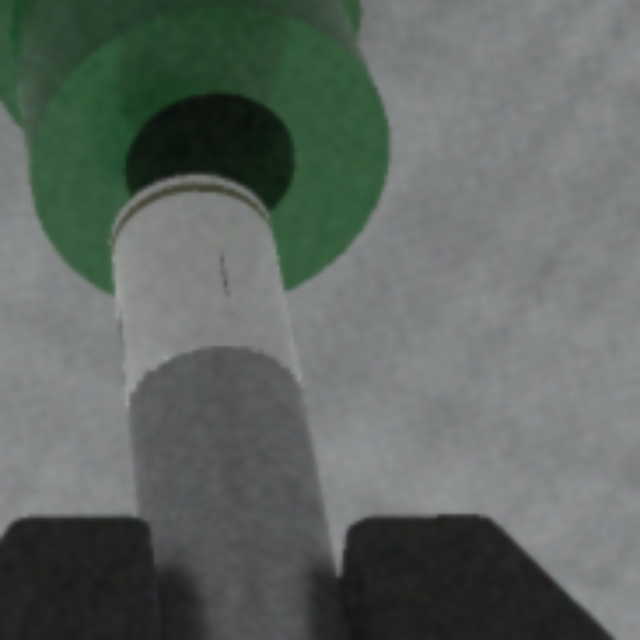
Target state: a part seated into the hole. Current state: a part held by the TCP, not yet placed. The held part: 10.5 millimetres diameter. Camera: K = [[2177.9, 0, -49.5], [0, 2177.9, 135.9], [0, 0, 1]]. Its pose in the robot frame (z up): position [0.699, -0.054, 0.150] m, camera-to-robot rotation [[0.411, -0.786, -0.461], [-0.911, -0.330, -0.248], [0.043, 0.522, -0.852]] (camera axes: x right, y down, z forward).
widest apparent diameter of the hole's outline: 172 px
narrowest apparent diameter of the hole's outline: 142 px
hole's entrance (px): (210, 166)
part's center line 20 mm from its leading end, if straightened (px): (238, 429)
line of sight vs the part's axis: 39.3°

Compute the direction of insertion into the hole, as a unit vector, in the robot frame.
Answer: [0.00, 0.00, -1.00]
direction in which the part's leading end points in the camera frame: [0.00, -0.59, 0.81]
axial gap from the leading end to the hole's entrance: 0.0062 m
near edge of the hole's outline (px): (192, 96)
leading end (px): (190, 235)

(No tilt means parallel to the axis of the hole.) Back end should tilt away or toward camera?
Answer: toward

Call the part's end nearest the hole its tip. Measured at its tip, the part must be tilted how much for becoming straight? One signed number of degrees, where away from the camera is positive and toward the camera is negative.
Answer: +4.0°
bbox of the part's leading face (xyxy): [113, 174, 268, 293]

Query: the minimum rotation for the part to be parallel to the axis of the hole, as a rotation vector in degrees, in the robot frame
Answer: [0, 5, 0]

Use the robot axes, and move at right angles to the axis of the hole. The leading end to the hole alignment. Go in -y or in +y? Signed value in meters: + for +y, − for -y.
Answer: -0.0014

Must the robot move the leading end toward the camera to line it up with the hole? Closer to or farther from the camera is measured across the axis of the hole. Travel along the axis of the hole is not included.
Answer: yes
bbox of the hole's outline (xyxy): [124, 93, 295, 237]

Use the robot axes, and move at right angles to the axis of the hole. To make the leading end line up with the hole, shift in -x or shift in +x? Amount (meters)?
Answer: 0.0021 m +x
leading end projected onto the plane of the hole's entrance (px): (178, 184)

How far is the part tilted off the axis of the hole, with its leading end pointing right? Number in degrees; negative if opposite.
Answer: +3.6
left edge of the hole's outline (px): (126, 187)
